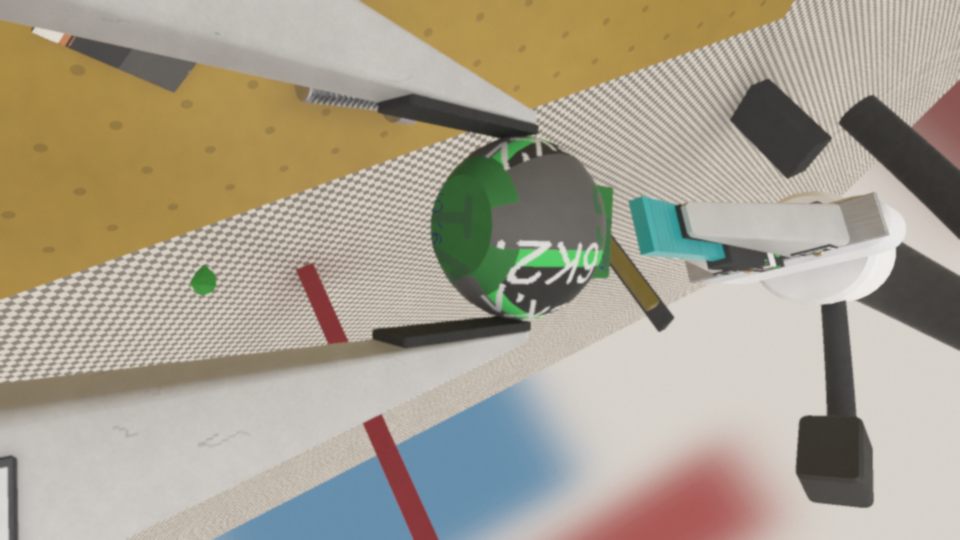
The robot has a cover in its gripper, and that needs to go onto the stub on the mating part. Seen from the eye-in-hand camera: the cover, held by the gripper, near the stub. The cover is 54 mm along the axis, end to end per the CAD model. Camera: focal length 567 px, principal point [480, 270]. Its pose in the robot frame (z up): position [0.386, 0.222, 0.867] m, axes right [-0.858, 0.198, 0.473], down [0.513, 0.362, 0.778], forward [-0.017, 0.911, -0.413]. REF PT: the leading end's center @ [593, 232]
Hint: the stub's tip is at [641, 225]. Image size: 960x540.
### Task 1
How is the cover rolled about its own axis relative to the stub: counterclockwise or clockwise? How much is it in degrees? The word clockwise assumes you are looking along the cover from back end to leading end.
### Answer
clockwise, 18 degrees
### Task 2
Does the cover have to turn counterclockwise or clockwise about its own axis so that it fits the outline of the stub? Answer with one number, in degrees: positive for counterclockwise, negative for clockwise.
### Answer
+18
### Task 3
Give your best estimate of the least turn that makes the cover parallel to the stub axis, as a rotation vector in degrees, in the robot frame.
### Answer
[0, 0, -3]
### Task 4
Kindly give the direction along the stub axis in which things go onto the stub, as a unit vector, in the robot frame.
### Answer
[-0.59, 0.81, 0.04]
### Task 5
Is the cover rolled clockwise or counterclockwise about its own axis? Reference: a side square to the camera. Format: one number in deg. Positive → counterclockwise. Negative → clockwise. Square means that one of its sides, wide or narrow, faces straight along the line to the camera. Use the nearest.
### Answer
+1
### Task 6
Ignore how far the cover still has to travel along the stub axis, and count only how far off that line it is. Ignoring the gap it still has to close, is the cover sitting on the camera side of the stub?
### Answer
No
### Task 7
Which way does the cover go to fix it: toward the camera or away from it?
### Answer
Toward the camera, 2.7 mm.
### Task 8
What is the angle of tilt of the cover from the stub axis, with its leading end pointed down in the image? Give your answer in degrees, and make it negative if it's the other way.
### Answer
-2
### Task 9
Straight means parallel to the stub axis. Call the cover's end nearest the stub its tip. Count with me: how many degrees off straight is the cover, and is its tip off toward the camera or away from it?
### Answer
2 degrees, toward the camera.
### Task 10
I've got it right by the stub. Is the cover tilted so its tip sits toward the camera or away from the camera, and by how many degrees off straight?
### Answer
Tip toward the camera, 2°
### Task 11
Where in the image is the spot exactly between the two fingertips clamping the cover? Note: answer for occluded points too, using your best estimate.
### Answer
[517, 228]
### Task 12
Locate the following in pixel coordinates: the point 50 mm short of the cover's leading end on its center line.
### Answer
[473, 226]
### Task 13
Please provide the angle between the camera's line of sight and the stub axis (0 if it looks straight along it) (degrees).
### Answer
28 degrees
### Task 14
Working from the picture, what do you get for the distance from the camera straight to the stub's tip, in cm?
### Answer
19.4 cm
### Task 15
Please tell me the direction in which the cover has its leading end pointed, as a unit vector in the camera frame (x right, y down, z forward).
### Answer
[0.72, -0.02, 0.70]
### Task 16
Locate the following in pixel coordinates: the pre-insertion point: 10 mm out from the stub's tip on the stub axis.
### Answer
[626, 223]
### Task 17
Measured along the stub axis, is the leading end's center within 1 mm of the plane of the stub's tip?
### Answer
no
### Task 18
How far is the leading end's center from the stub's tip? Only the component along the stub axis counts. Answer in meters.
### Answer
0.0236 m
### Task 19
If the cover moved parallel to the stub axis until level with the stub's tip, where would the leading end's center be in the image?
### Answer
[631, 237]
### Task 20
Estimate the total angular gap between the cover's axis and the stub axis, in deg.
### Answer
3 degrees
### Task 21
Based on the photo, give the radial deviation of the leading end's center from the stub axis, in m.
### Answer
0.0050 m
